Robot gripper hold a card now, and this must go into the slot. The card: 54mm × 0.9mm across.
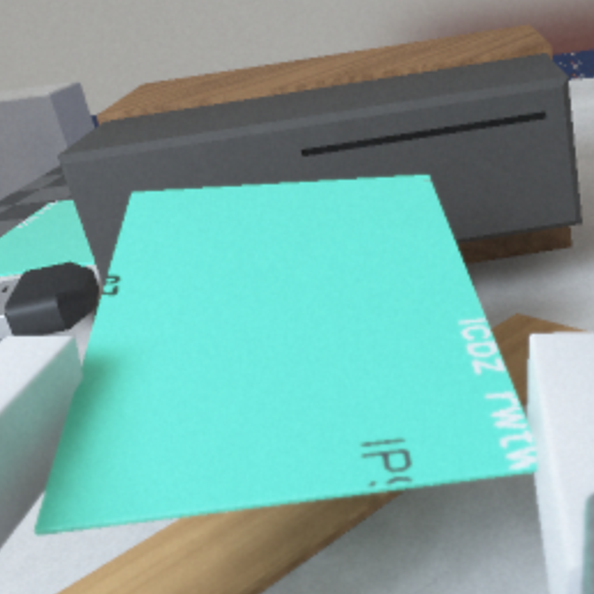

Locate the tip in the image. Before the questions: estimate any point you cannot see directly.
[285, 185]
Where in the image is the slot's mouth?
[424, 134]
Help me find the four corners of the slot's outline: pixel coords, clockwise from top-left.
[304, 149], [542, 111], [543, 119], [305, 156]
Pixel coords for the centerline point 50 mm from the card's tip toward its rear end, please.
[293, 325]
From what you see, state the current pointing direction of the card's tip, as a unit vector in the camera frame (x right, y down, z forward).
[-0.21, -0.53, 0.82]
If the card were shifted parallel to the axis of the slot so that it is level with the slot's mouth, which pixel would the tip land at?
[302, 143]
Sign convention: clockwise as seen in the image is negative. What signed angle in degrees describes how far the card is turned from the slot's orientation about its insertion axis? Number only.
-8
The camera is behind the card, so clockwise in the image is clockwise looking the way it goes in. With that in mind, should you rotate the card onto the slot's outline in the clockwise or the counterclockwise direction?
Rotate it in the counterclockwise direction.
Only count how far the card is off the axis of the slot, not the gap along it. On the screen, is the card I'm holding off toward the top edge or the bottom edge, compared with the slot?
bottom
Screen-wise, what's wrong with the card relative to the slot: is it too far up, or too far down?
It's too far down on the screen.
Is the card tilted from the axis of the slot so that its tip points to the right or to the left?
left
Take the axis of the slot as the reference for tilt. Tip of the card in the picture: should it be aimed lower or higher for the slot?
lower
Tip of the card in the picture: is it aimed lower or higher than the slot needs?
higher
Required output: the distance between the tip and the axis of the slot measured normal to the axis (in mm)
26.7 mm
